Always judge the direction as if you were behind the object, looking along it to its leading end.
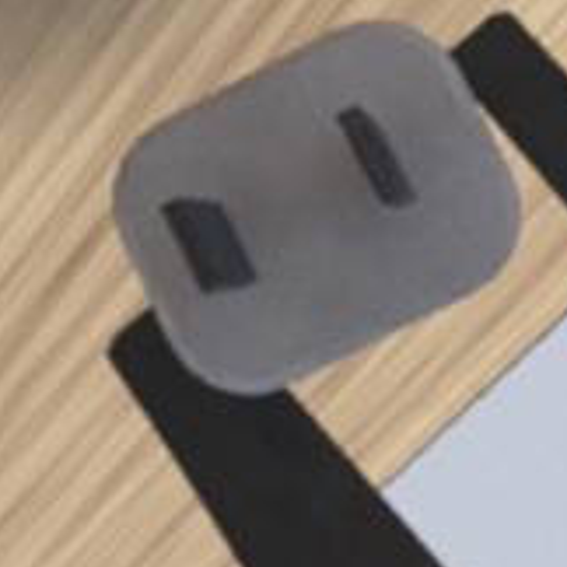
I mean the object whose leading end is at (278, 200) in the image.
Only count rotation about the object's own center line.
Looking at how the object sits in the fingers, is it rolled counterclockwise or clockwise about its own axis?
counterclockwise
